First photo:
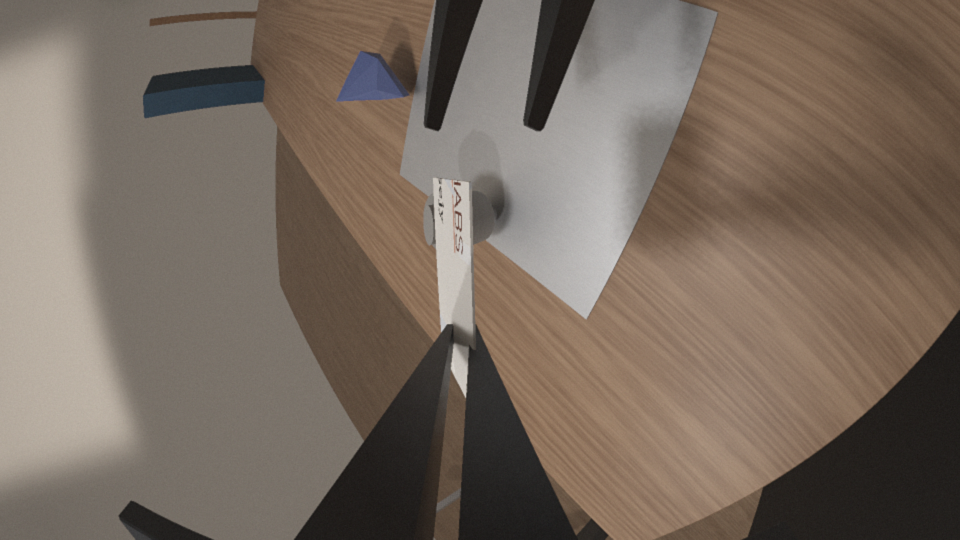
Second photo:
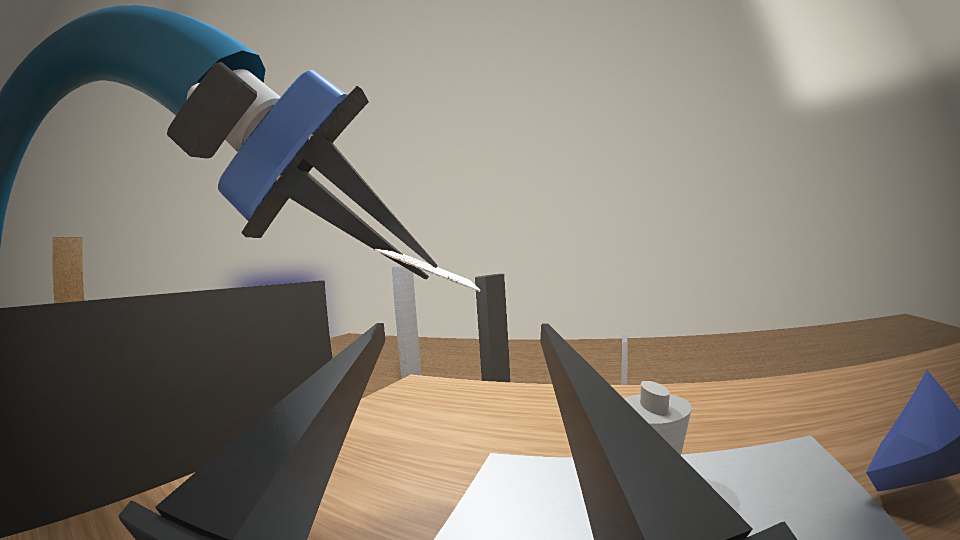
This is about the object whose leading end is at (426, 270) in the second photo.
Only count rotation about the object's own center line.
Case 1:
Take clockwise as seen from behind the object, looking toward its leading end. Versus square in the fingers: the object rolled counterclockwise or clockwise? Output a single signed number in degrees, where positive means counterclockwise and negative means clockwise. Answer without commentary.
-18.3
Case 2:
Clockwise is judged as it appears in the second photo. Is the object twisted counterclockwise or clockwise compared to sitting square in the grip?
counterclockwise
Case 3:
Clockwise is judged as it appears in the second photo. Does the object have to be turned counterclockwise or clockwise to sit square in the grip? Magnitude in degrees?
18.3 degrees clockwise
